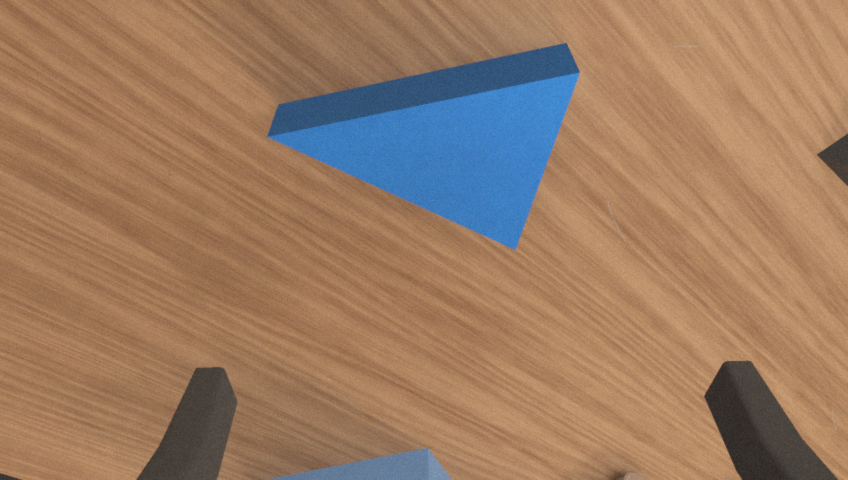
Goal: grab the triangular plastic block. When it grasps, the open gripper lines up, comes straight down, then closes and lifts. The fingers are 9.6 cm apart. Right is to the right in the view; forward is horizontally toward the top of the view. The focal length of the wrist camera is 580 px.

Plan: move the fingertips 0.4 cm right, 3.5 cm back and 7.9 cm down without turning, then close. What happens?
The fingers miss it, and close on air.

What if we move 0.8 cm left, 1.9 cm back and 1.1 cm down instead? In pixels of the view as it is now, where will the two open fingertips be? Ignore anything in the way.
[227, 391] and [635, 386]

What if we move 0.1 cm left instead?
[225, 387] and [708, 381]

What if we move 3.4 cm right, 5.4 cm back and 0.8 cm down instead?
[408, 472] and [759, 467]

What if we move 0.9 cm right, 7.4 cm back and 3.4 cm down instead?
[332, 424] and [624, 420]
